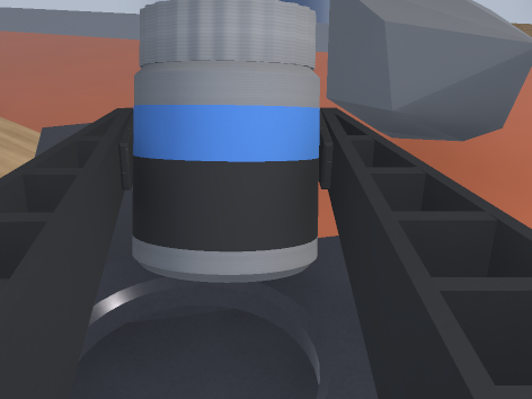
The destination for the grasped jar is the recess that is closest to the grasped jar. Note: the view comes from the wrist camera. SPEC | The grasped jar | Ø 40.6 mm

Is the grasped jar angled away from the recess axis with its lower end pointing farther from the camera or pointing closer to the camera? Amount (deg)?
Closer, 21°

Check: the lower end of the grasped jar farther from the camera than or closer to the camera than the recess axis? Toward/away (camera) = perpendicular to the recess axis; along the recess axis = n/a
Farther

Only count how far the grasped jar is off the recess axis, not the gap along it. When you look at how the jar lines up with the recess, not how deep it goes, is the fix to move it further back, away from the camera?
No

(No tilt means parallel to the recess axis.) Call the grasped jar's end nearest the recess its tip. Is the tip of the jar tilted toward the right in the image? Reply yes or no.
no

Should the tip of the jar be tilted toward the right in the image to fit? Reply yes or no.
yes

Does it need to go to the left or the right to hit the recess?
left

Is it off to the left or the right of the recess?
right

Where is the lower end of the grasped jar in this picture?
(224, 260)

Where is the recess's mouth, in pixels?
(188, 357)

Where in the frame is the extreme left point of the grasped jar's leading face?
(141, 260)

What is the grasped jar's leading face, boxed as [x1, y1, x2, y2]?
[141, 244, 307, 282]

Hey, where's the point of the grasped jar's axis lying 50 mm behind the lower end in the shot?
(227, 35)

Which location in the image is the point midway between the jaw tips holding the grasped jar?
(226, 128)

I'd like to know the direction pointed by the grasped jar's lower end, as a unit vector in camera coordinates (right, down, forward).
[-0.01, 1.00, 0.01]

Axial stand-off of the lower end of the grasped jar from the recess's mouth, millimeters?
6.8 mm

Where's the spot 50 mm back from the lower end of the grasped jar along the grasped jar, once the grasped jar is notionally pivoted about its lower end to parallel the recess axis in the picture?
(215, 39)

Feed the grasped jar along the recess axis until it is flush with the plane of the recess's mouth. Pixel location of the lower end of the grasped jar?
(225, 286)
